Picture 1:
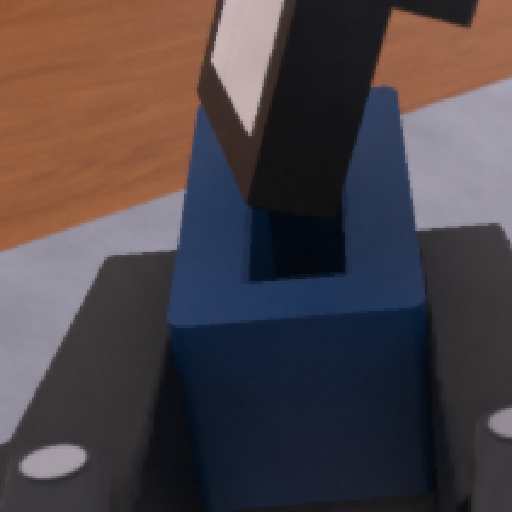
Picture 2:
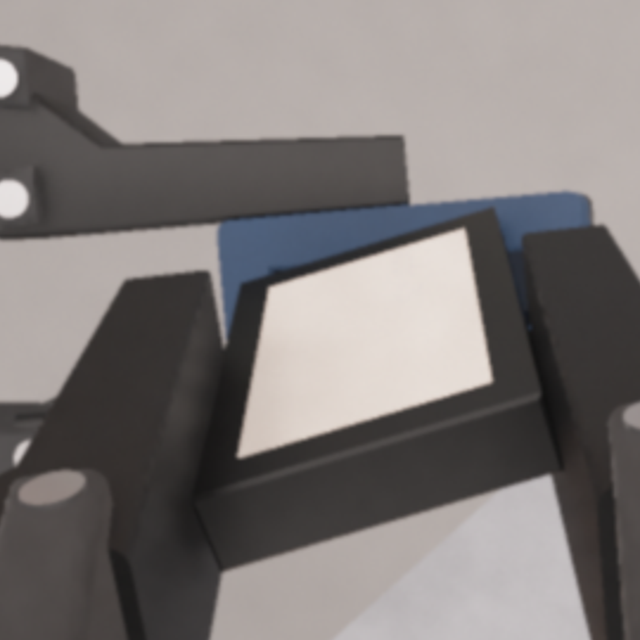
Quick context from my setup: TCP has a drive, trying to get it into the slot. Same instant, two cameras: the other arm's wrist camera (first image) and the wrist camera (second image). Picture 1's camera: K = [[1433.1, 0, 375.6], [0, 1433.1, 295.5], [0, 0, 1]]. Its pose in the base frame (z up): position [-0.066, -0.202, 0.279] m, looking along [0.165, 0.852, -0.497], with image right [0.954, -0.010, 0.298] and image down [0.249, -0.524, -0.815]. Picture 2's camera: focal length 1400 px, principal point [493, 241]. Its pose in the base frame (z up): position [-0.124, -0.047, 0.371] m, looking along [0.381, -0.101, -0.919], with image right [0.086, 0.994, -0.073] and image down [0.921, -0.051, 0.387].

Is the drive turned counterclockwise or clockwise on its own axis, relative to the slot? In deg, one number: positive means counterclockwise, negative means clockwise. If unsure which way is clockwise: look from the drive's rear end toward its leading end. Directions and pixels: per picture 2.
11
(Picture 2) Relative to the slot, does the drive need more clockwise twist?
Yes.
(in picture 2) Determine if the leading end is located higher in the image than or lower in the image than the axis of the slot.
Higher
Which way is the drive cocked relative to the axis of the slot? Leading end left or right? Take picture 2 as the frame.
Left
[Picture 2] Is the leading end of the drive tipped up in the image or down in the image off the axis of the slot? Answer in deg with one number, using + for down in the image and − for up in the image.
-19
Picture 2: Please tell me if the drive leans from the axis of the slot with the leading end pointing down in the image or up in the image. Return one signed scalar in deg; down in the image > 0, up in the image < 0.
-19
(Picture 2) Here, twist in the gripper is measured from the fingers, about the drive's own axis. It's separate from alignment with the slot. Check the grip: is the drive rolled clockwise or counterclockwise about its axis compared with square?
Counterclockwise
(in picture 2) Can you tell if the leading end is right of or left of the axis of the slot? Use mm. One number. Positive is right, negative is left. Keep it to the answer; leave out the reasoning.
-2.1
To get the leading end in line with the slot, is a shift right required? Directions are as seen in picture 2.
Yes
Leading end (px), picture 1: [258, 153]
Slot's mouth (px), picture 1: [296, 190]
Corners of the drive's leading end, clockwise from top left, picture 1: [199, 97], [266, 109], [328, 220], [248, 207]
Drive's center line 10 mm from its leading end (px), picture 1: [282, 53]
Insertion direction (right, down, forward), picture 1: [0.07, 0.84, 0.53]
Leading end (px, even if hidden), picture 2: [377, 273]
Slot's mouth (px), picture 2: [402, 295]
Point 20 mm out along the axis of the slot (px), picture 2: [370, 307]
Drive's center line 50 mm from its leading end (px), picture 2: [378, 481]
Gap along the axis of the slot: 5.3 mm
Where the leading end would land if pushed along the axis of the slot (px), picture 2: [385, 271]
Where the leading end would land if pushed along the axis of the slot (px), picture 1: [264, 201]
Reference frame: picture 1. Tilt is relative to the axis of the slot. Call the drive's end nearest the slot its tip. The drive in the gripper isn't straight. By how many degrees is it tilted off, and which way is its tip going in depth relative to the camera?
8°, tip toward the camera
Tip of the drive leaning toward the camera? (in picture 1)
Yes
